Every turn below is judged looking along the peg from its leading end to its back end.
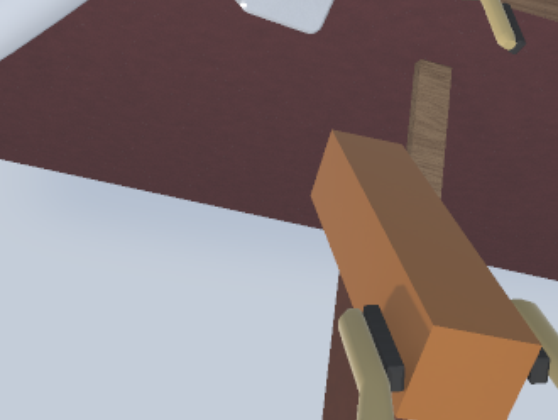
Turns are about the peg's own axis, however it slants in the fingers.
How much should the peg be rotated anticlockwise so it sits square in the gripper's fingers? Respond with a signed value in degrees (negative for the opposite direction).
-16
